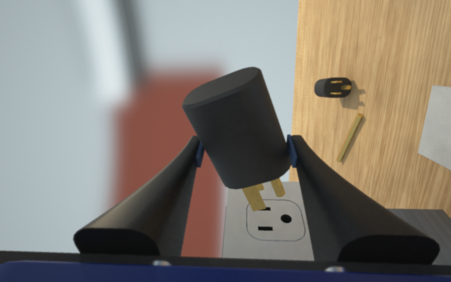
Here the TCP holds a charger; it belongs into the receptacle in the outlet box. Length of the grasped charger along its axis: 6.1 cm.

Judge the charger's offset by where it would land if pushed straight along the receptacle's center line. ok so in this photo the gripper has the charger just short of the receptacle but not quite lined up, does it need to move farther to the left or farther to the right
farther to the right
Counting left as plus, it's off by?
3 mm
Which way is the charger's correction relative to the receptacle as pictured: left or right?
Right
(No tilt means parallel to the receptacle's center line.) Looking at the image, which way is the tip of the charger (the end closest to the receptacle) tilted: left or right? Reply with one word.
right
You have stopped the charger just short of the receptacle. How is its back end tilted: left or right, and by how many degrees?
Left, 20°
